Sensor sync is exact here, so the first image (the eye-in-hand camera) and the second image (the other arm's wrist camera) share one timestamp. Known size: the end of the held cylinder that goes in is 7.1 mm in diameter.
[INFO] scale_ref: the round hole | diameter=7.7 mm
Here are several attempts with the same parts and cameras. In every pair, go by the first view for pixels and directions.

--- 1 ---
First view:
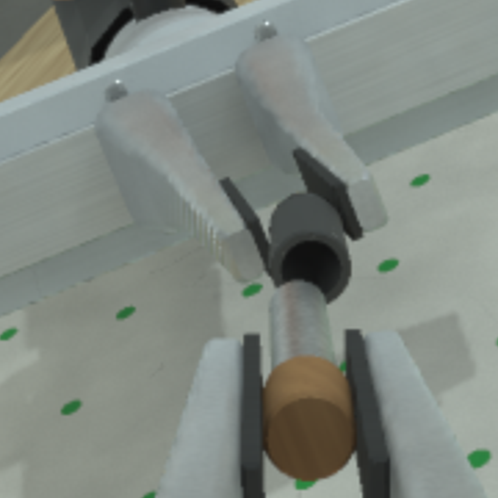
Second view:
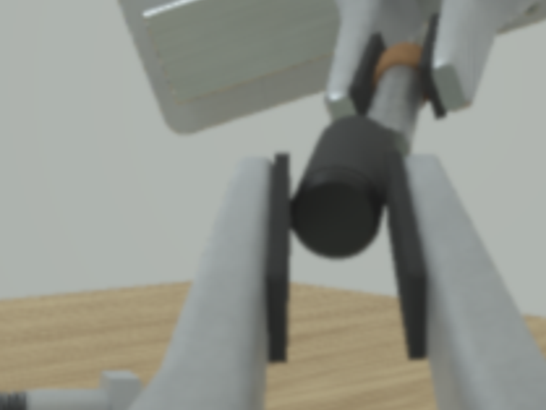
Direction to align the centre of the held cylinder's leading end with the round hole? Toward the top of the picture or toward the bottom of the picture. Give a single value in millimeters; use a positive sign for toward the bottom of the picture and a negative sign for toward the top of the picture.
-2.8
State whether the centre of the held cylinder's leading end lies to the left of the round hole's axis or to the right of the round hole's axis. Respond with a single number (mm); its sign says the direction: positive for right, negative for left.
-1.9
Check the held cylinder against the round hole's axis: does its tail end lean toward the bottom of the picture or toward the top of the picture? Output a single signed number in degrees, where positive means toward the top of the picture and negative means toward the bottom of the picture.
0.0
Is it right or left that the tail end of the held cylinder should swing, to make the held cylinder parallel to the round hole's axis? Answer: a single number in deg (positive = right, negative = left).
0.0
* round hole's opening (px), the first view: (311, 269)

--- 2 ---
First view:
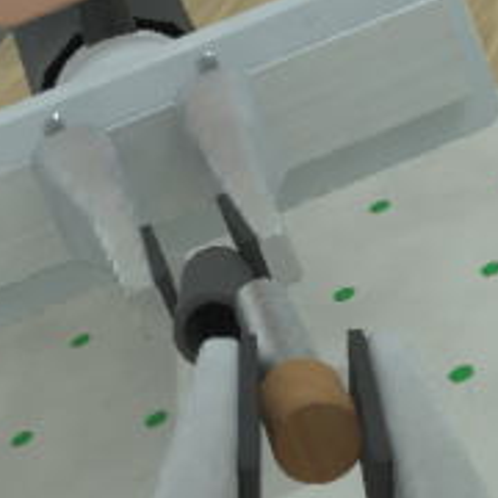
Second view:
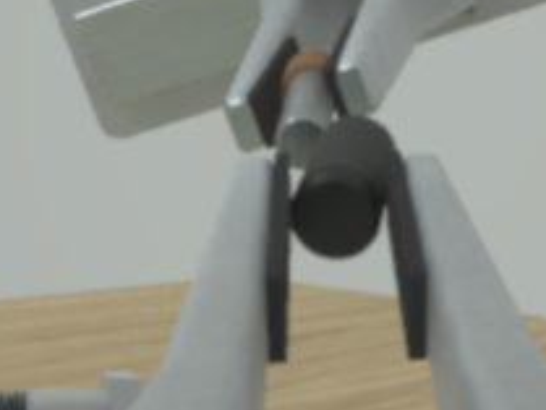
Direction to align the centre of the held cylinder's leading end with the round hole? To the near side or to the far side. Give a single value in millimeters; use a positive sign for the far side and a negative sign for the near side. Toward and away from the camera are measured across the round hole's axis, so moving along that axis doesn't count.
3.7
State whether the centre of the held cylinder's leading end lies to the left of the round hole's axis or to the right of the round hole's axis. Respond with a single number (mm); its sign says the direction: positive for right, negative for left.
5.9
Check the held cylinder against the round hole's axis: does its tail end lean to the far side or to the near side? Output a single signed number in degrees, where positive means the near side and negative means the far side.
-0.8
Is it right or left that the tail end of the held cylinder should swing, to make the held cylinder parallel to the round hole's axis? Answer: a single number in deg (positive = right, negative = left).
-6.4
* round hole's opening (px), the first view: (214, 331)
